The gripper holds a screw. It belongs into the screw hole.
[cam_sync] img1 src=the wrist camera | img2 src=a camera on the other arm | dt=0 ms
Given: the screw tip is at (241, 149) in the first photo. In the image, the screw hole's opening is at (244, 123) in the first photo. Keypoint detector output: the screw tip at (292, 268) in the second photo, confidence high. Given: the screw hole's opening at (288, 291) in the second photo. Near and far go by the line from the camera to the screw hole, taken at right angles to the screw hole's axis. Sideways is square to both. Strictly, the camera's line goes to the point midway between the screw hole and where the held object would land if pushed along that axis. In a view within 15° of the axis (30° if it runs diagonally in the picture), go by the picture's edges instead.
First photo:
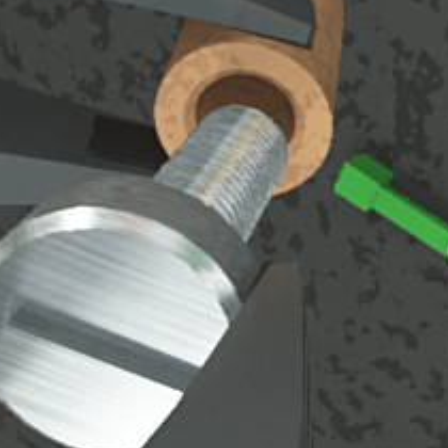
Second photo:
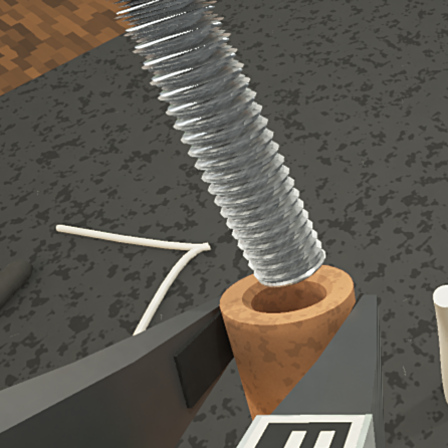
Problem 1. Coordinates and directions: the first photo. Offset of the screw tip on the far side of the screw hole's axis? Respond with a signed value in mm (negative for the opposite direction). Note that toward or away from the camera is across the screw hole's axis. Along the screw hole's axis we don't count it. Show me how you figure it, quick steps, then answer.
The first photo: leading end at (241, 149), screw hole at (244, 123)
The second photo: leading end at (292, 268), screw hole at (288, 291)
Let g be the gap along the axis, d the offset away from the first photo's camera, and s the offset to the right in the first photo
s ≈ 0.6 mm
In the first photo it looks 5.4 mm out along the axis: 0.49 g + 0.87 d = 5.4
In the second photo it looks 6.1 mm out along the axis: 0.9 g - 0.14 d + 0.42 s = 6.1
Solving: g = 6.9 mm, d = 2.3 mm
=> 2.3
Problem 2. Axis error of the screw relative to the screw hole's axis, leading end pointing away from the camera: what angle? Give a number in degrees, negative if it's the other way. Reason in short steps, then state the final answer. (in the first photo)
Leading end at (241, 149)
50 mm back along its center line: (180, 238)
If it were straight, that would be at (207, 294)
The difference has a component of 44.4 px toward the camera
At about 4.75 px/mm, that's 44.4 / 4.75 = 9.3 mm
Its rear end leans asin(9.3 / 50) = 11° that way, so its leading end points away from the camera
=> 11
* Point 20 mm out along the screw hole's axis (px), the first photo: (232, 172)
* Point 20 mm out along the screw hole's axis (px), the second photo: (274, 225)
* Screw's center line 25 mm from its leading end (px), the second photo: (253, 188)
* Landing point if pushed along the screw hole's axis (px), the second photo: (297, 289)
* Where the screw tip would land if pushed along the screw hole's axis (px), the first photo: (245, 133)
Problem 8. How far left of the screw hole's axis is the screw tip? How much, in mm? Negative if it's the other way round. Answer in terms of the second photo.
-2.4
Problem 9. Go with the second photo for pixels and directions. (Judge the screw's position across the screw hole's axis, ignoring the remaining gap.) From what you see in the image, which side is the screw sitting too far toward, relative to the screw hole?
The right
